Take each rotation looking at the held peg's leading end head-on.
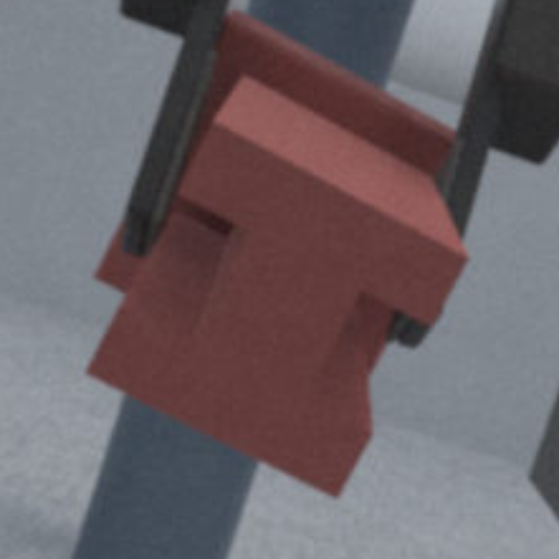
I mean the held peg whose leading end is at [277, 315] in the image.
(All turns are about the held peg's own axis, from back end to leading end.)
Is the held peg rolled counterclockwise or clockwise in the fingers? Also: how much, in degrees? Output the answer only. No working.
9° clockwise
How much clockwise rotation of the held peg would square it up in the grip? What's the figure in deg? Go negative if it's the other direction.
-9
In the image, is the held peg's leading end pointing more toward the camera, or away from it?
toward
